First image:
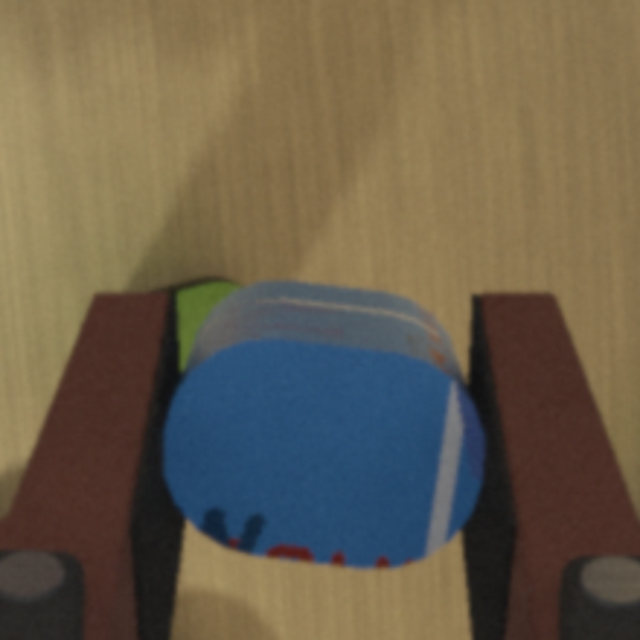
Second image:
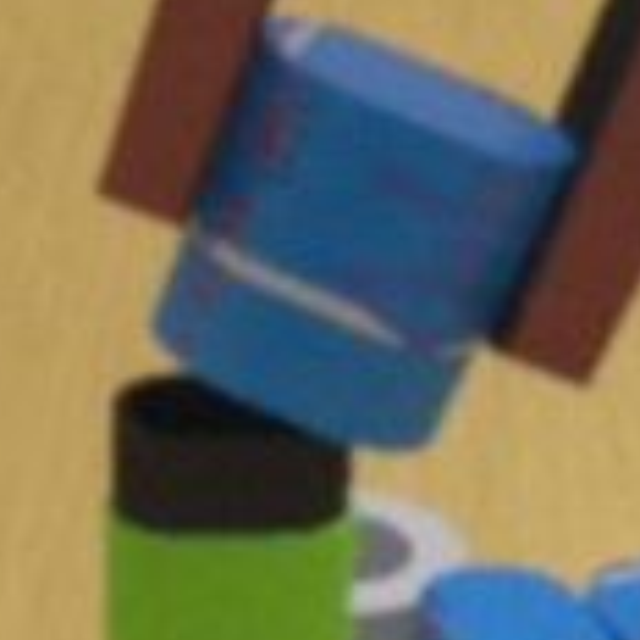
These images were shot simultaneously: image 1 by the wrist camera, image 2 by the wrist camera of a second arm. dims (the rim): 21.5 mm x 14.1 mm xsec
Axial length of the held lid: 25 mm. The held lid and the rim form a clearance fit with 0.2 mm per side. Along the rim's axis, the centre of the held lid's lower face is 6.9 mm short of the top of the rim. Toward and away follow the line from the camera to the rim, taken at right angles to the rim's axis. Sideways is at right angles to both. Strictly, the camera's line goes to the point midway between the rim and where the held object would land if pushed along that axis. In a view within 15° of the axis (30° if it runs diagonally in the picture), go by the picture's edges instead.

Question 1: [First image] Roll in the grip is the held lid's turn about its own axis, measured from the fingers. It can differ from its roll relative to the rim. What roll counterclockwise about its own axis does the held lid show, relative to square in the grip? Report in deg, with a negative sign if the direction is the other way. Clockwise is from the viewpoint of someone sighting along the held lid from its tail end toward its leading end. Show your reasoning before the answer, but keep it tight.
Across its leading end, its midline runs from [190, 362] to [457, 394]
Square in the fingers, that would run from [190, 378] to [458, 379]
So it's rolled about 7° clockwise
Answer: -7
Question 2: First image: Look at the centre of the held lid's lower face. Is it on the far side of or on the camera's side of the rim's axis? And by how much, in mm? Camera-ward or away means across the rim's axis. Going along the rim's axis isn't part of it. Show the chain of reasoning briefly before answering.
The first image: leading end at [324, 378], rim at [354, 443]
The second image: leading end at [292, 375], rim at [232, 403]
Let g be the gap along the axis, d the offset away from the first image's camera, and s the offset downward in the first image
s ≈ -4.1 mm
In the first image it looks -5.6 mm out along the axis: 0.41 g + 0.91 d + 0.03 s = -5.6
In the second image it looks 2.4 mm out along the axis: 0.9 g + 0.26 d + 0.35 s = 2.4
Solving: g = 6.9 mm, d = -9.1 mm
Answer: camera's side, 9.1 mm
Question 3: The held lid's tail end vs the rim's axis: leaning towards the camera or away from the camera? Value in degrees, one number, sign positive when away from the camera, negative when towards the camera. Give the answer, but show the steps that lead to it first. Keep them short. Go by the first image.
Leading end at [324, 378]
20 mm back along its center line: [323, 437]
If it were straight, that would be at [404, 421]
The difference has a component of 56.0 px towards the camera
At about 11.02 px/mm, that's 56.0 / 11.02 = 5.1 mm
Its tail end leans asin(5.1 / 20) = 15° that way, so its leading end points away from the camera
Answer: -15
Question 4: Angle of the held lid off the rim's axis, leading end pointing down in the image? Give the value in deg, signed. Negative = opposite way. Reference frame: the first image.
-13
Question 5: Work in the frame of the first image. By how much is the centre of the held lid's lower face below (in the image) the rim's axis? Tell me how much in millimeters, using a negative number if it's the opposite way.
-4.1
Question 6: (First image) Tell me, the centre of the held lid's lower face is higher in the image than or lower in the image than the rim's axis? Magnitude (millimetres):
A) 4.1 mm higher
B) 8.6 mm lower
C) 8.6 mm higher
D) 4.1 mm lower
A
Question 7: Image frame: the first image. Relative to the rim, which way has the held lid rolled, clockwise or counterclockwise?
clockwise
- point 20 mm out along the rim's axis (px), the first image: [432, 491]
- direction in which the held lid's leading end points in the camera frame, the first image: [0.13, -0.22, 0.97]
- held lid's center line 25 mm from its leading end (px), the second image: [416, 91]
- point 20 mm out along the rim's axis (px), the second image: [239, 183]
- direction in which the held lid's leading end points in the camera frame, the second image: [-0.31, 0.80, 0.51]
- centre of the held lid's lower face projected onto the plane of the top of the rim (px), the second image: [288, 450]
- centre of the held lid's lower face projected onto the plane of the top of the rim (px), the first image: [301, 366]
